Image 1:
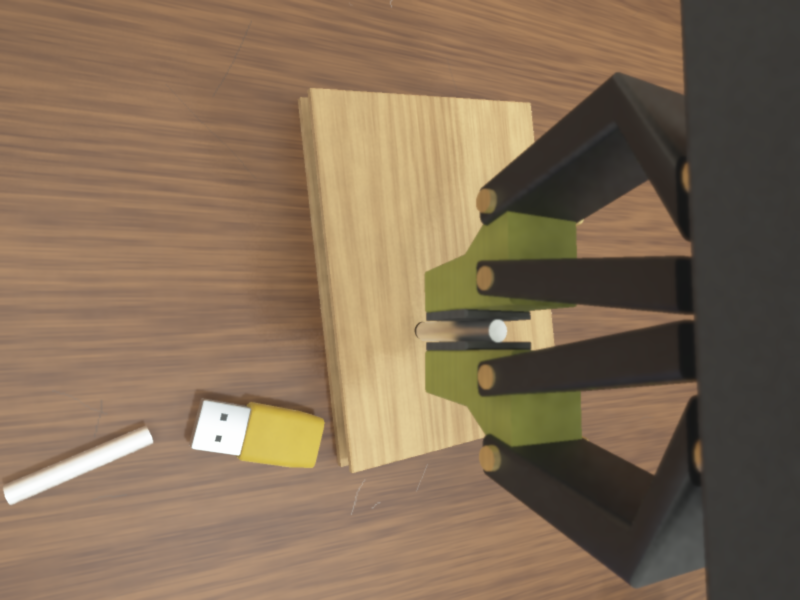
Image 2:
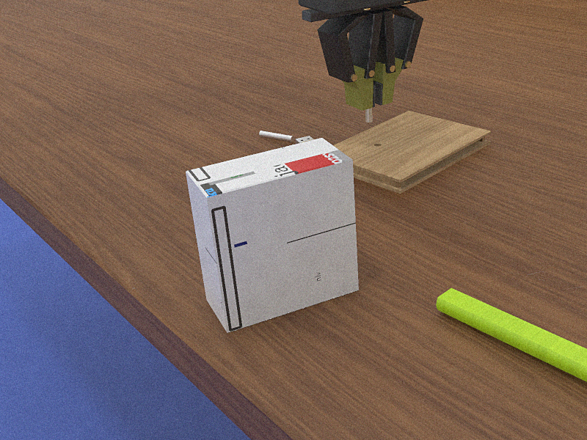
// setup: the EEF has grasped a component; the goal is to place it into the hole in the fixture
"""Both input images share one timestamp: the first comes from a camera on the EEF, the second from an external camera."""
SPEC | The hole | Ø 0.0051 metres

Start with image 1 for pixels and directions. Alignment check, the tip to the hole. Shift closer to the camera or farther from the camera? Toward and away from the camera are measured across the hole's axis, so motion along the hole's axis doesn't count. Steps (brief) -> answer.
Image 1: tip at [424, 331], hole at [422, 330]
Image 2: tip at [368, 121], hole at [377, 144]
Let g be the gap along the axis, d the offset away from image 1's camera, and s the offset downward in image 1
s ≈ 0.2 mm
In image 1 it looks 0.5 mm out along the axis: 0.51 g + 0.86 d = 0.5
In image 2 it looks 17.1 mm out along the axis: 0.92 g - 0.3 d - 0.24 s = 17.1
Solving: g = 15.8 mm, d = -8.8 mm
So: Farther
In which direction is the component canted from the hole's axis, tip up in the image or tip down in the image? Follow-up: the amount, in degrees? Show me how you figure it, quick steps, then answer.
Tip at [424, 331]
30 mm back along its center line: [497, 330]
If it were straight, that would be at [496, 334]
The difference has a component of 3.6 px up in the image
At about 4.7 px/mm, that's 3.6 / 4.7 = 0.8 mm
Its tail end leans asin(0.8 / 30) = 2° that way, so its tip points down in the image
So: 2° down
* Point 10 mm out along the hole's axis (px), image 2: [377, 132]
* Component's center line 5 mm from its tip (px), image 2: [368, 114]
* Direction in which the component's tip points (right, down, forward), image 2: [0.06, 0.88, 0.46]
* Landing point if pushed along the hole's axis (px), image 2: [369, 141]
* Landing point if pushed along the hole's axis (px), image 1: [395, 330]
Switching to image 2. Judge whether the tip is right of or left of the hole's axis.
Left
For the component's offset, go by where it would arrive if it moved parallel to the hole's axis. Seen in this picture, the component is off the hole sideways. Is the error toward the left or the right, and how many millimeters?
Toward the left, 5.6 mm
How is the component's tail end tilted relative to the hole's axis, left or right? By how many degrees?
1° right
